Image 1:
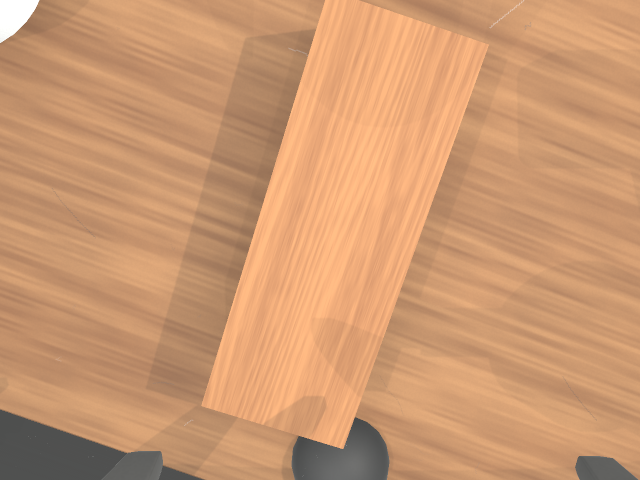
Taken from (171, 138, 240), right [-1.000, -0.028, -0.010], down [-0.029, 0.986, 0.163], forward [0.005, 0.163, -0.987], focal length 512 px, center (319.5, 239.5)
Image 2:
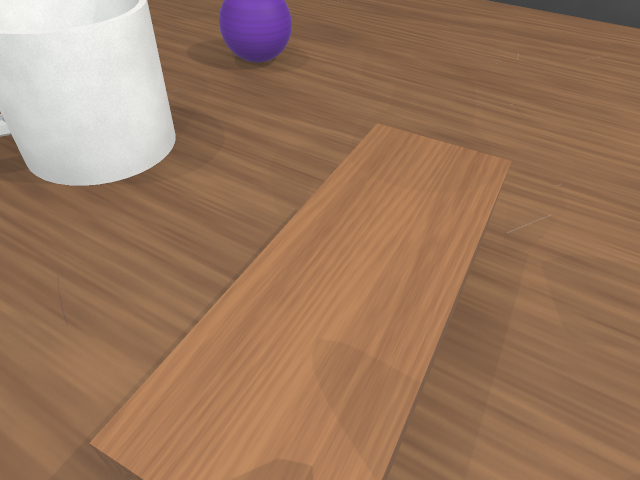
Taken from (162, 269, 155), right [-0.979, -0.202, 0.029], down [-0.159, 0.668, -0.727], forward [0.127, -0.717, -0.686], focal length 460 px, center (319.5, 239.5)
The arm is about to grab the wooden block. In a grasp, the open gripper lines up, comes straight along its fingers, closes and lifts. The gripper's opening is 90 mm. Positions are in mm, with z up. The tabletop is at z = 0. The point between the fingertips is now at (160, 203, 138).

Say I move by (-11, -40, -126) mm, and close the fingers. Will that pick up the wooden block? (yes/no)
no

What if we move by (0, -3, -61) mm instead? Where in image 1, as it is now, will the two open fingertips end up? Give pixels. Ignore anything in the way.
(219, 343) and (488, 346)
